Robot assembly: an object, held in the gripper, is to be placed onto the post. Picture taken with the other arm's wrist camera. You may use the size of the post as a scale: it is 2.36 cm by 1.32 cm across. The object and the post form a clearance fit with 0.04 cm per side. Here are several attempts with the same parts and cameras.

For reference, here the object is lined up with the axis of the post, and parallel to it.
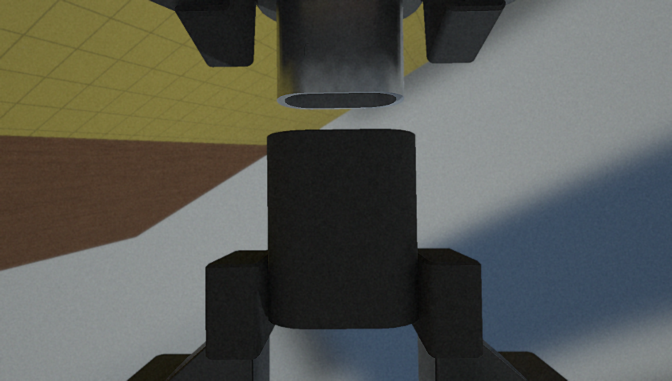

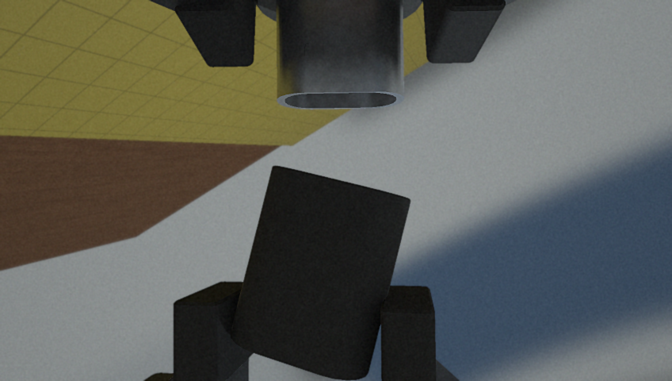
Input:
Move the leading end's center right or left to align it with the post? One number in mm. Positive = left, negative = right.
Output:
0.0
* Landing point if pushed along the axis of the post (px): (340, 105)
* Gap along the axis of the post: 15.0 mm

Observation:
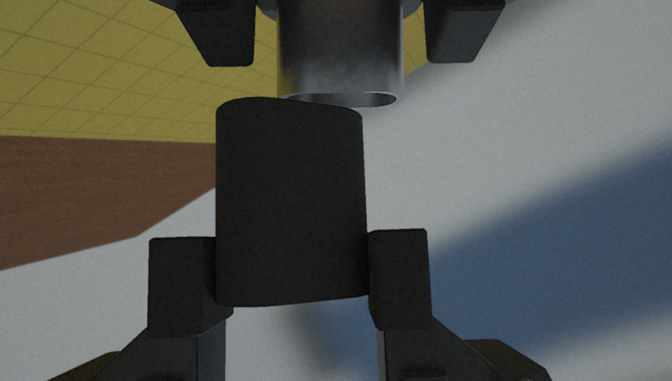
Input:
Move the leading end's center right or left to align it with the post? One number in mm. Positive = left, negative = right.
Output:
-9.2
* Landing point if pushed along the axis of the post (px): (291, 101)
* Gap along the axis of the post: 2.6 mm

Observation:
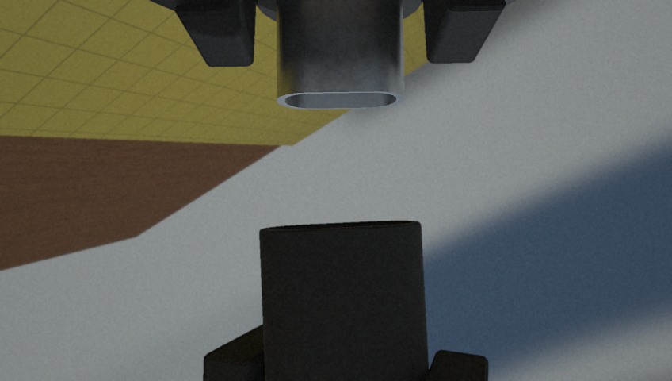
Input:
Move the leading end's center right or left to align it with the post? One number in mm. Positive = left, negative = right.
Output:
-0.4
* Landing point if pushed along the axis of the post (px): (338, 93)
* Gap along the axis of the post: 22.7 mm

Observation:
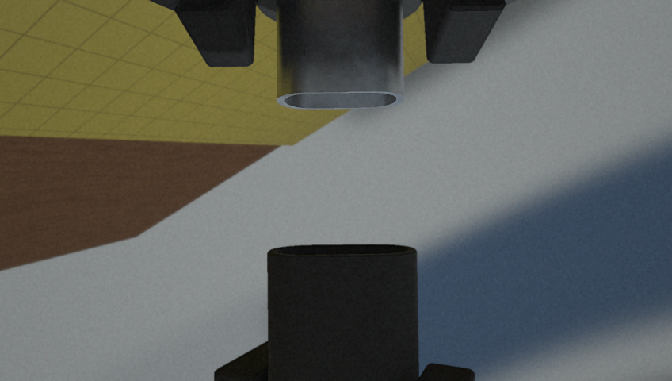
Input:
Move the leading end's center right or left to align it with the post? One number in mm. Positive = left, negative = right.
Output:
-0.1
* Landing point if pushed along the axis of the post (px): (340, 101)
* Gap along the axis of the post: 27.6 mm

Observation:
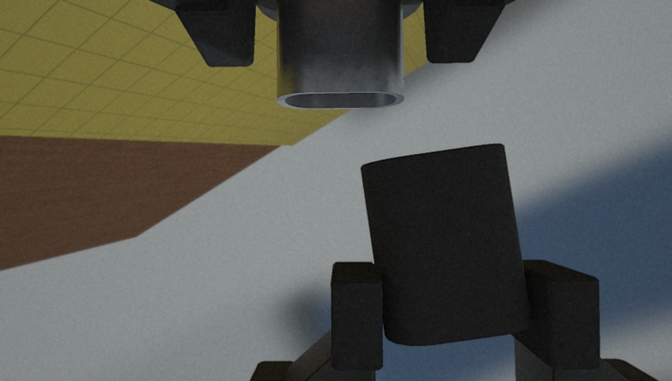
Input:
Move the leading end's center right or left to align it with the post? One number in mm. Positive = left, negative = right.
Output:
16.8
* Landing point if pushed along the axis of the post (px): (429, 104)
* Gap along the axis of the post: 10.1 mm
